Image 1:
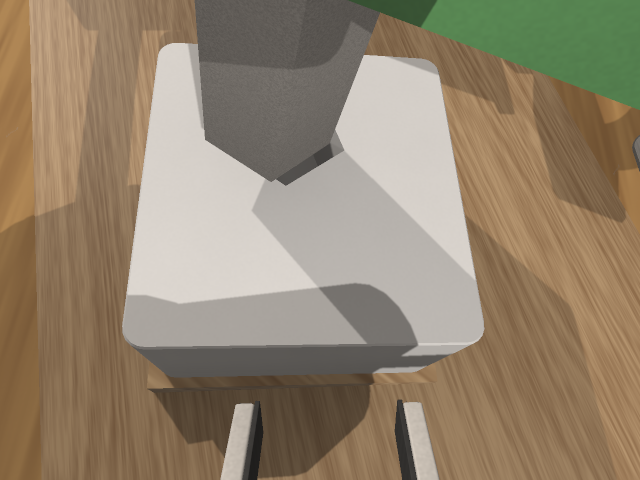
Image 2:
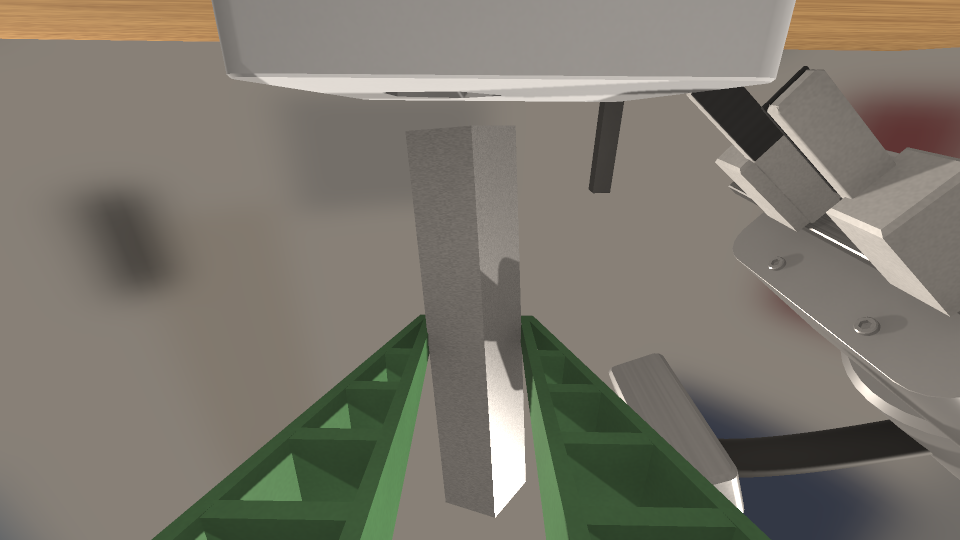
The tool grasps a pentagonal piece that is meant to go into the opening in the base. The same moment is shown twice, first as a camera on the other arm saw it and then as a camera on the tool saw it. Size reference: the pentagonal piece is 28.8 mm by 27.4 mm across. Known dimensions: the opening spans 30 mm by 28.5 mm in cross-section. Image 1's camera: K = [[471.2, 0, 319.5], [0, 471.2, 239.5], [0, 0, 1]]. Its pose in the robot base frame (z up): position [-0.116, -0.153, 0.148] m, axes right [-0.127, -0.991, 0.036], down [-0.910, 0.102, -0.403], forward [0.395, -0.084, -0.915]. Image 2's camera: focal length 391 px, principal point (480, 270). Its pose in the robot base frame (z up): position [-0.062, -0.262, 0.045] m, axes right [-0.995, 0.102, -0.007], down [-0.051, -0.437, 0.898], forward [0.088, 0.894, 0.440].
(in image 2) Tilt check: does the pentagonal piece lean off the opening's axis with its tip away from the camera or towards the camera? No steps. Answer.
Away

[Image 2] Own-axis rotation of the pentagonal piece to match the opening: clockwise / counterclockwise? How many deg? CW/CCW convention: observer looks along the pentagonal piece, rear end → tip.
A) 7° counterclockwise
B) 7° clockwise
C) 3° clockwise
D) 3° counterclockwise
C

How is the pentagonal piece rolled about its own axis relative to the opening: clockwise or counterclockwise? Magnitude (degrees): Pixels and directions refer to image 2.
Counterclockwise, 3°

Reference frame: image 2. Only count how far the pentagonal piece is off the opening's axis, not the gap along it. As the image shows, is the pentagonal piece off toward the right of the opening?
Yes

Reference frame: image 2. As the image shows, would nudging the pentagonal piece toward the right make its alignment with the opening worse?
Yes

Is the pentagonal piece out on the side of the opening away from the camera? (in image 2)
Yes

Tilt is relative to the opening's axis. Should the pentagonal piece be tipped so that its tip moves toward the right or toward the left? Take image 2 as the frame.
Its tip should move toward the right.

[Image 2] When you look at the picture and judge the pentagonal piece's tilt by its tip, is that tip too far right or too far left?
The tip is too far left.
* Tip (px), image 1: (268, 124)
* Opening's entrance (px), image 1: (285, 132)
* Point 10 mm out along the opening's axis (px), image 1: (287, 106)
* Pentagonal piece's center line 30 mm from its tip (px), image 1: (282, 27)
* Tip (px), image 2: (458, 129)
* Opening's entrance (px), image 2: (441, 95)
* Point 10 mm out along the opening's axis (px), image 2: (442, 137)
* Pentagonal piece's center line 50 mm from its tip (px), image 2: (470, 303)
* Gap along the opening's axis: 8.1 mm
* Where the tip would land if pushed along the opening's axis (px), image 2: (458, 96)
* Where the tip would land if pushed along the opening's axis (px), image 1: (267, 144)

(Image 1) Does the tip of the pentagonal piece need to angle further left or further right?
Further right
